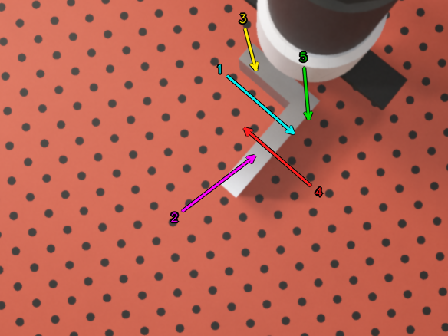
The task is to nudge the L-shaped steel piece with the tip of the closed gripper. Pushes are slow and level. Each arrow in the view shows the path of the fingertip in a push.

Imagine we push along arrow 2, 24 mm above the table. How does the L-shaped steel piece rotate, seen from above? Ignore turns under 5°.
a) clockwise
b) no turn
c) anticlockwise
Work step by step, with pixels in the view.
The push goes from (182, 210) to (254, 156).
In the view, it goes mostly right.
The center of mass is at (269, 121).
The push's line passes below the center of mass.
Pushing right, below the center of mass, turns it counterclockwise.
Answer: c
